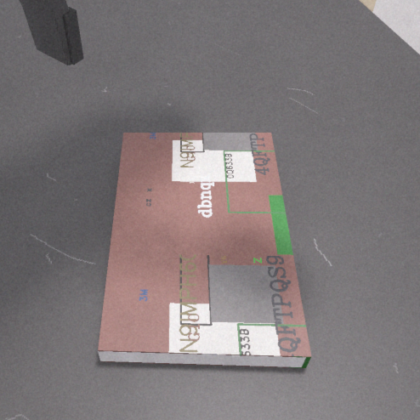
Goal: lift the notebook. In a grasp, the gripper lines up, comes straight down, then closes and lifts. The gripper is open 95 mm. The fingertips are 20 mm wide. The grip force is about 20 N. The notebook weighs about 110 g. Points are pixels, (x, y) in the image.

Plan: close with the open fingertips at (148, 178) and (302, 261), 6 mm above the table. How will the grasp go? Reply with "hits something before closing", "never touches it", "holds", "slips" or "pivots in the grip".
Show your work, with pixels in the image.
Way in: a finger hits the notebook at (128, 178).
Answer: hits something before closing
